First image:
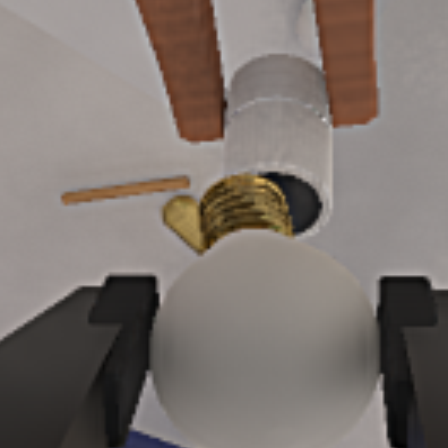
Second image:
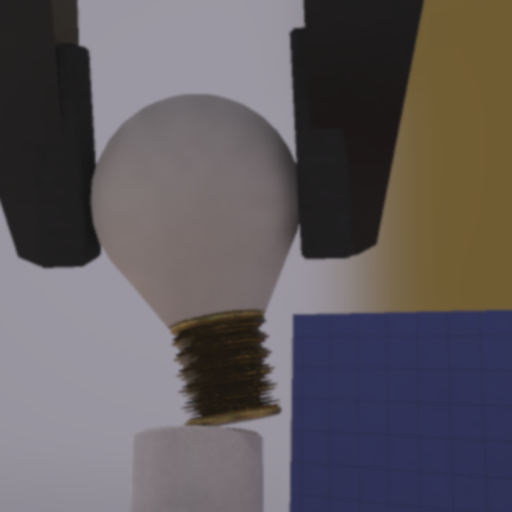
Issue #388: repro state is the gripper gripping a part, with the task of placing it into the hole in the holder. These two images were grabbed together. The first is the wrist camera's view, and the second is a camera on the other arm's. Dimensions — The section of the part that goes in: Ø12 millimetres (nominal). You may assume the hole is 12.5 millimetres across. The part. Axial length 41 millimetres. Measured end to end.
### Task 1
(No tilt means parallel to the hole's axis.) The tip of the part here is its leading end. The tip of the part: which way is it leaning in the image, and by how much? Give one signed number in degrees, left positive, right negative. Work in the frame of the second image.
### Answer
-10°

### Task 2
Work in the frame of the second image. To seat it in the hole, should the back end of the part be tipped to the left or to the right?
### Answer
right

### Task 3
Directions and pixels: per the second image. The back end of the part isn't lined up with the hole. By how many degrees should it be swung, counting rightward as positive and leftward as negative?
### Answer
+10°

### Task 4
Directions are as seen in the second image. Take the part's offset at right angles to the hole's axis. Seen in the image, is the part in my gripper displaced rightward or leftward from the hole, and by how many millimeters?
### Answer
Rightward, 4 mm

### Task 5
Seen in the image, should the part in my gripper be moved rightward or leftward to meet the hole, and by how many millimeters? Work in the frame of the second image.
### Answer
Leftward, 4 mm

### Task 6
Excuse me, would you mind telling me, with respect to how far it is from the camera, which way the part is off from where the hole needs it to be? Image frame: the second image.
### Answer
Too near the camera

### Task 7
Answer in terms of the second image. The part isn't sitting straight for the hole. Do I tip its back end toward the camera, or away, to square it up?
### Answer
Away

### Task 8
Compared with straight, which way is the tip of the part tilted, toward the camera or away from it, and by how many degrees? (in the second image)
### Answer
Away from the camera, 6°
